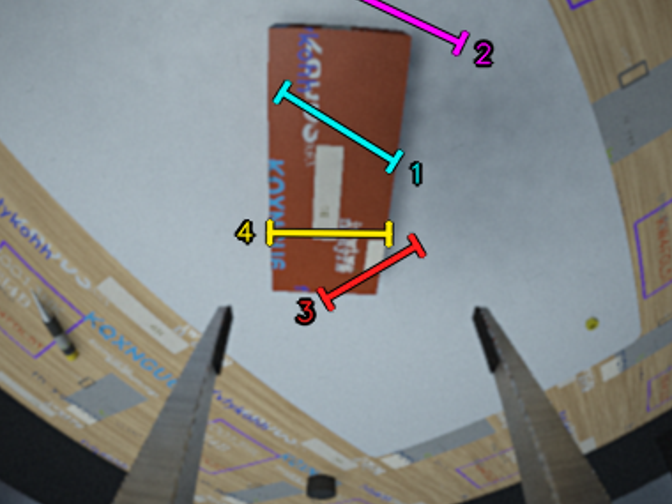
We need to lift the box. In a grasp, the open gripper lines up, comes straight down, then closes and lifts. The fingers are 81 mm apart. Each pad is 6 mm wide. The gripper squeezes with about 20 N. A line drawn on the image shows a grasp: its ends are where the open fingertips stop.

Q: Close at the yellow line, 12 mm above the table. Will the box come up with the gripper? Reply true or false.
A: true
